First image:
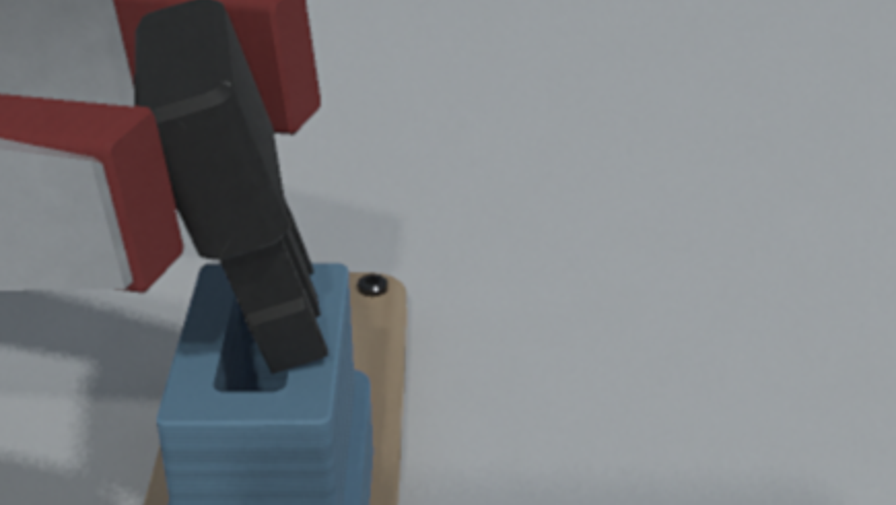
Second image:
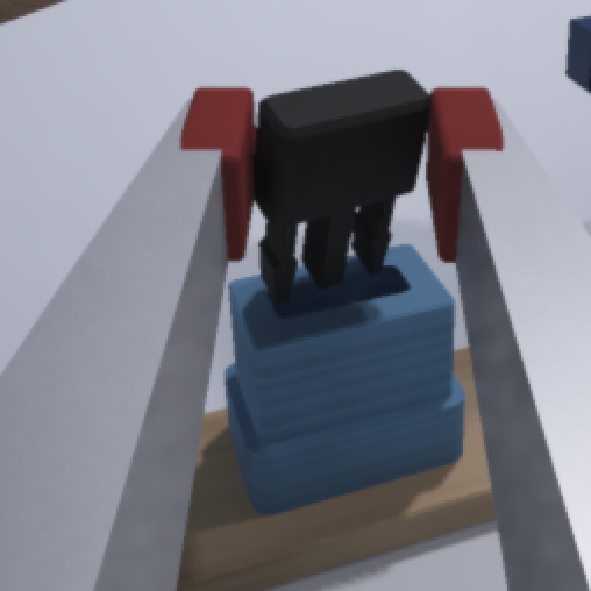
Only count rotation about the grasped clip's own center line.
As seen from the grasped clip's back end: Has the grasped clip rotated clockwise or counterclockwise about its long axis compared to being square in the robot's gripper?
counterclockwise

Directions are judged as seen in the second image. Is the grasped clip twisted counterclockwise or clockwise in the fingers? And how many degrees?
counterclockwise, 28 degrees

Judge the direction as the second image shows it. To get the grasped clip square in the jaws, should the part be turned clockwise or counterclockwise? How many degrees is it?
clockwise, 28 degrees
